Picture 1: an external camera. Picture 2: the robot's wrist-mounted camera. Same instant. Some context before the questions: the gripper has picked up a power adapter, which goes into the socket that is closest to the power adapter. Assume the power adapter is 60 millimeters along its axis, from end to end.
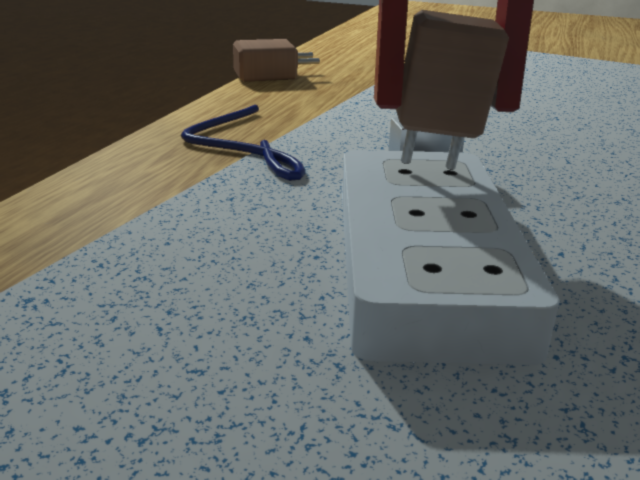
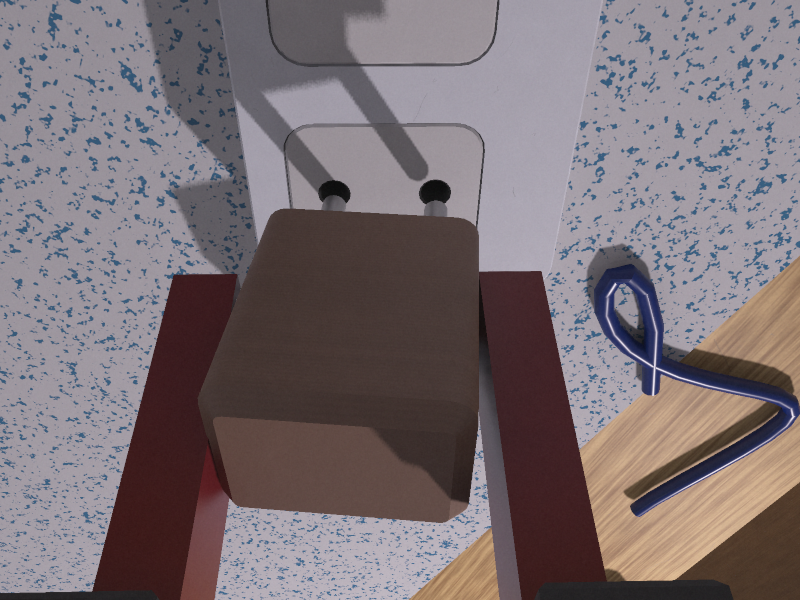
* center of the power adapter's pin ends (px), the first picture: [427, 165]
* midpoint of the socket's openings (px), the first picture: [427, 172]
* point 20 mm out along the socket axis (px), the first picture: [432, 126]
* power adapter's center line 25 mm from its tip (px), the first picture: [441, 108]
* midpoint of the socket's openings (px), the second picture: [384, 193]
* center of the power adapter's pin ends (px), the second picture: [385, 206]
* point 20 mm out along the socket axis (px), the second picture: [385, 260]
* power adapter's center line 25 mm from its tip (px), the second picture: [369, 291]
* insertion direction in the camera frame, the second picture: [-0.02, -0.67, 0.74]
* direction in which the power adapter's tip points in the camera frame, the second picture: [0.08, -0.65, 0.76]
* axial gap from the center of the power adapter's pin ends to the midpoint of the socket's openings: 2.7 mm
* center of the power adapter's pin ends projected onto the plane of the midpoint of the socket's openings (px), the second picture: [385, 198]
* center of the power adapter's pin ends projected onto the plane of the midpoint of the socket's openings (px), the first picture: [427, 171]
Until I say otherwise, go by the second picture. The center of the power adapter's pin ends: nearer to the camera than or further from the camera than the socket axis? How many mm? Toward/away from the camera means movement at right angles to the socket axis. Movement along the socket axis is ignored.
further, 1.1 mm
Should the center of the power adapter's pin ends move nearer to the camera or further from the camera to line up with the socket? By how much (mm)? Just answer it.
nearer, 1.1 mm
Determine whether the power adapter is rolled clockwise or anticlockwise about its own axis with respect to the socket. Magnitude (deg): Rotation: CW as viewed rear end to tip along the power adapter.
0 deg
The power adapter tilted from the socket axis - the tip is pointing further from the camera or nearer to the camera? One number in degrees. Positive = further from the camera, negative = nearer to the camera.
1
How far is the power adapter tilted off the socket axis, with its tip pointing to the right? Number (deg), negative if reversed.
6
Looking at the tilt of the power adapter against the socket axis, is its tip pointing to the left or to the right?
right
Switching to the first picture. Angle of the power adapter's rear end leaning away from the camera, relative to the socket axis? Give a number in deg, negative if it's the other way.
0
